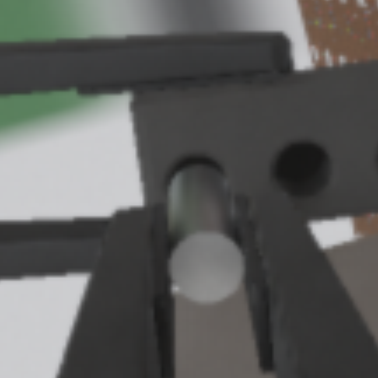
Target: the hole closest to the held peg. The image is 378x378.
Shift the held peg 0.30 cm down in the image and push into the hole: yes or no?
Yes. It's already straight, so go ahead.
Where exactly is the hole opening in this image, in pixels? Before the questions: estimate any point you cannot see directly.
(198,185)
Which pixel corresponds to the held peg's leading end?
(199,194)
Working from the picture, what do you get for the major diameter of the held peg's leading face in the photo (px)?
61 px
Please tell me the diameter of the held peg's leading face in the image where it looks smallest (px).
59 px
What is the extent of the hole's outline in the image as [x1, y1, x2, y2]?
[169, 156, 227, 213]
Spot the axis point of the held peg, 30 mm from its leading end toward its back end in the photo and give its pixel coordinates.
(205,249)
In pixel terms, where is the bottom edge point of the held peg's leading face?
(199,223)
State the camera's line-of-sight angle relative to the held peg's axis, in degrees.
15°
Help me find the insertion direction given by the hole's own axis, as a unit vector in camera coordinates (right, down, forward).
[-0.02, -0.32, 0.95]
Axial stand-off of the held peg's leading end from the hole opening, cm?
Hard to tell from nearly end-on: roughly 0.60 to 2.90 cm. A side view would settle it.
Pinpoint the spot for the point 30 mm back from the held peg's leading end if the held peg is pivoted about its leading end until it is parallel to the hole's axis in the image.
(205,249)
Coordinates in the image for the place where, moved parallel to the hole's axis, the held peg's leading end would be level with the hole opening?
(196,169)
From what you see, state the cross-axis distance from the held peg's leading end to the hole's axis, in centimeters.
0.30 cm
